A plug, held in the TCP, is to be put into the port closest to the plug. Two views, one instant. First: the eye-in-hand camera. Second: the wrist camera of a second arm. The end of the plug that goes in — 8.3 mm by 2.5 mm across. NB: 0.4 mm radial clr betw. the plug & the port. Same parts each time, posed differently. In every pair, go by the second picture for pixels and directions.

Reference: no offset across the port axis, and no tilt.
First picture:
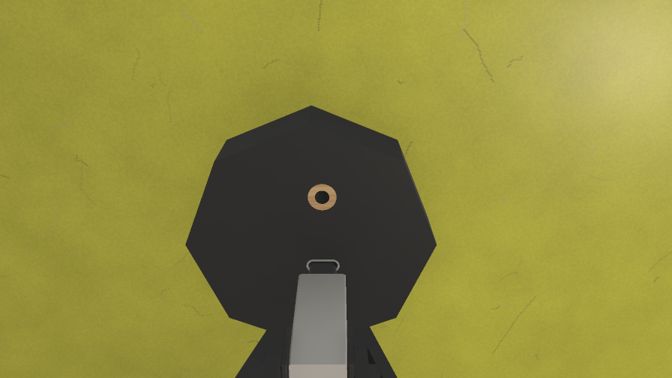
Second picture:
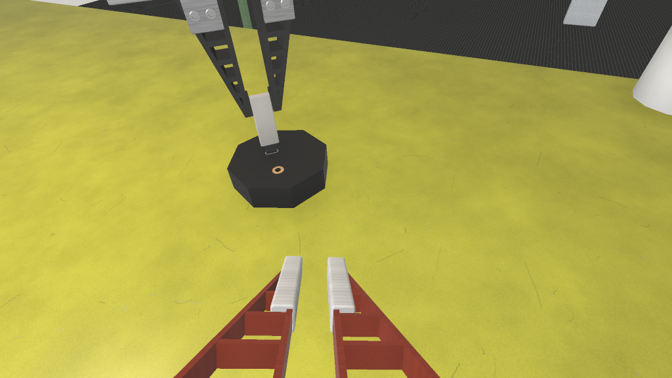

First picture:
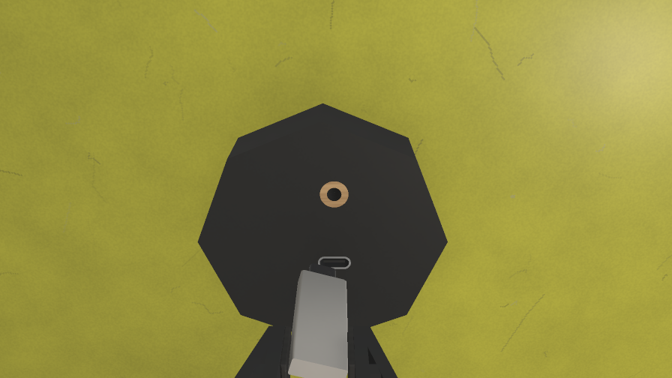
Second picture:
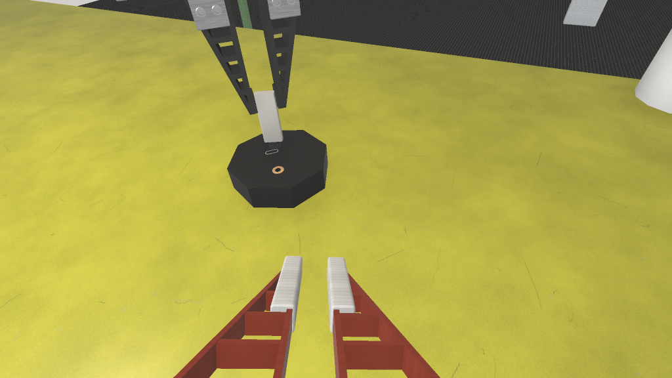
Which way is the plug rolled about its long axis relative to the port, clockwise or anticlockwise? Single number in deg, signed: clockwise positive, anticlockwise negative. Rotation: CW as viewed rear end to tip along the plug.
16.1
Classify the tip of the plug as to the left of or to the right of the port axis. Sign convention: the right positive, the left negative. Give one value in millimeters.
3.5
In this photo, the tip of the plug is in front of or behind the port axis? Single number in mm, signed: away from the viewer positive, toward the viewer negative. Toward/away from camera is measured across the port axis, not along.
0.9
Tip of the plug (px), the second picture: [275, 147]
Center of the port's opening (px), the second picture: [271, 151]
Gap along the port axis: 2.4 mm
